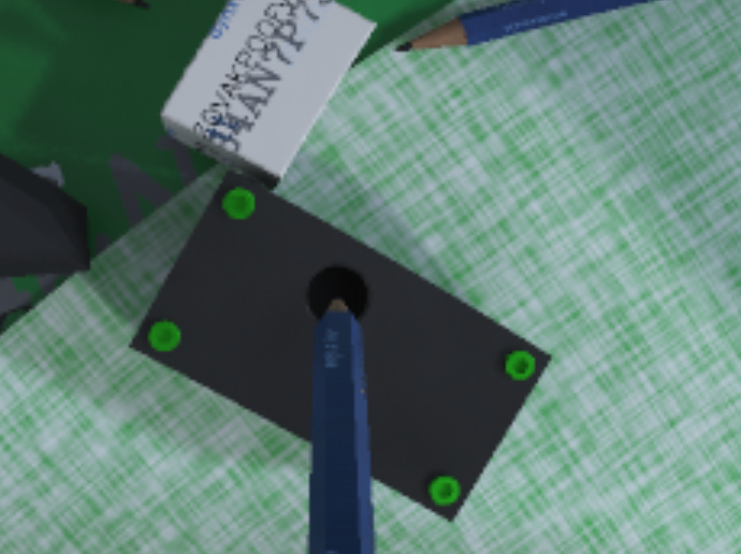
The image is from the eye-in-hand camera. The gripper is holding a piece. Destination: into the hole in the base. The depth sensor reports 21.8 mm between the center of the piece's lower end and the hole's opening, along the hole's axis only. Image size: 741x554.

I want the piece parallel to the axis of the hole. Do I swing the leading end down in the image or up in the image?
down

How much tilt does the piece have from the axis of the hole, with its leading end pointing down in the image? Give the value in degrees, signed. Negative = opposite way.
-18.8

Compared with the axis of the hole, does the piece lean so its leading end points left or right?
right

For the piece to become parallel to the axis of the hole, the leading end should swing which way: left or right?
left

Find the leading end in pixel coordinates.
(337, 298)

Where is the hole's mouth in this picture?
(337, 295)

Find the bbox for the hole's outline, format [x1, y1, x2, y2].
[307, 266, 368, 325]

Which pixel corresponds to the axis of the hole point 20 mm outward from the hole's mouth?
(347, 297)

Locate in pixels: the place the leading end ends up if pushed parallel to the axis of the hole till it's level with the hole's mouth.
(327, 296)
